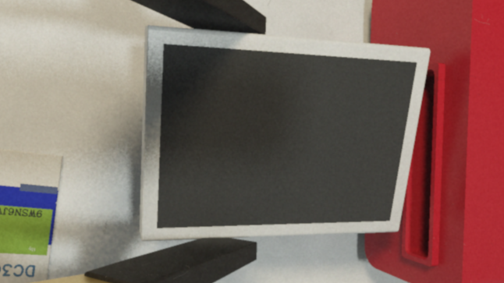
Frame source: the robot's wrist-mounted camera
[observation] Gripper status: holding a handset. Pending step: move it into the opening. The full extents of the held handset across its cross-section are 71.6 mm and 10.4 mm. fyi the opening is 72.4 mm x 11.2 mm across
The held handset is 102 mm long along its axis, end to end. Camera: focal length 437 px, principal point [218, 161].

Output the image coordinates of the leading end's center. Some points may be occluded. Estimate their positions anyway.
[405, 142]
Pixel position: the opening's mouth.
[419, 164]
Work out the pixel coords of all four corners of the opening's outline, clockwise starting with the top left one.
[412, 74], [433, 70], [426, 258], [406, 251]
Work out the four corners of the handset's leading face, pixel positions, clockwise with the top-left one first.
[412, 48], [431, 48], [398, 232], [383, 223]
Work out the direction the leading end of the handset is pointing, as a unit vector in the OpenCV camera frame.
[0.97, 0.01, 0.25]
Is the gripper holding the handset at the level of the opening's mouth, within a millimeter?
no
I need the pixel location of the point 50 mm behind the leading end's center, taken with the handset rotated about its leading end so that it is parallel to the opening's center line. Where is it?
[290, 140]
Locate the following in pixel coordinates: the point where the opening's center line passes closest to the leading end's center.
[405, 164]
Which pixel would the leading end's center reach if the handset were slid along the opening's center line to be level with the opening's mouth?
[419, 142]
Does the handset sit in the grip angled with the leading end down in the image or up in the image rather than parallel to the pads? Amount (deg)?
up, 1.3 degrees
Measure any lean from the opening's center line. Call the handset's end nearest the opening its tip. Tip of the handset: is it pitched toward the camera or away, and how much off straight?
Toward, 3.1°
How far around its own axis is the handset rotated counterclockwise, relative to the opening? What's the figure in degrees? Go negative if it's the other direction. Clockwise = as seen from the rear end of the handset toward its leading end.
-12.0
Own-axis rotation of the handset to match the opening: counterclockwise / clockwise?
counterclockwise
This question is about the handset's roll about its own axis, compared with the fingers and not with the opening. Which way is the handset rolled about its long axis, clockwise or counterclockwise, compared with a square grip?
clockwise
